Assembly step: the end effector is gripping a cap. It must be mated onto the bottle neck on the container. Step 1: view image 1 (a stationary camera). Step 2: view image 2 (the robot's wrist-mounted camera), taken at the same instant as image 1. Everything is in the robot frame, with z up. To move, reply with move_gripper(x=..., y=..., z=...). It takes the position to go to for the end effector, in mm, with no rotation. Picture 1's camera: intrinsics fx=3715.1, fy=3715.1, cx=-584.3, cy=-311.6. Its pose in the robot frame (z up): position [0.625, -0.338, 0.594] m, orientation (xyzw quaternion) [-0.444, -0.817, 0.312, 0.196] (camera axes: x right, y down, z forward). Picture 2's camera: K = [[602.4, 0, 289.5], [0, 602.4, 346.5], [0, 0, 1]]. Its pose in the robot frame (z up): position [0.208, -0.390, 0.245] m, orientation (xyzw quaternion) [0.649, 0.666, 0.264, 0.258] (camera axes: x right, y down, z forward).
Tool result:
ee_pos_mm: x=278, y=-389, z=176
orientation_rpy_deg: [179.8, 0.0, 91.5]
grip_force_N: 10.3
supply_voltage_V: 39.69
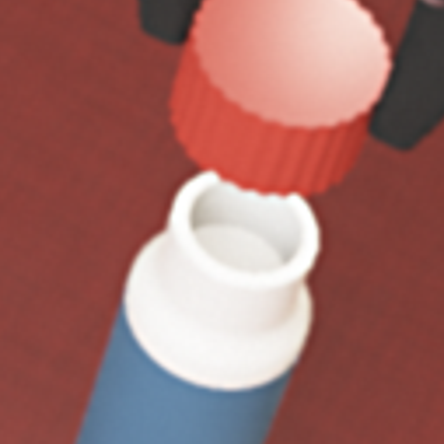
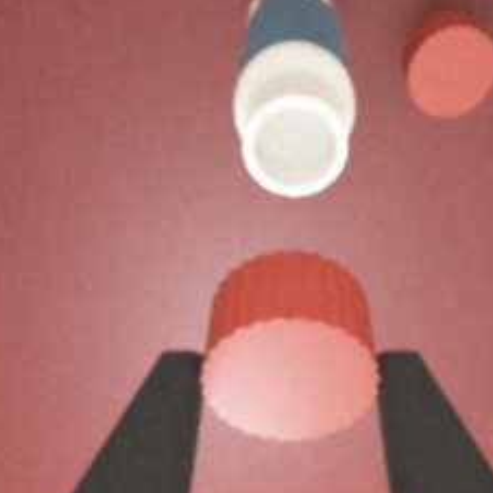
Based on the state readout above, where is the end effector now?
x=278, y=-389, z=176
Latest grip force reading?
10.3 N
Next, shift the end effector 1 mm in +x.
move_gripper(x=279, y=-389, z=176)
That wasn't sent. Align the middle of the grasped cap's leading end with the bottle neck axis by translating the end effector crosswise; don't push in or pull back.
move_gripper(x=266, y=-388, z=176)
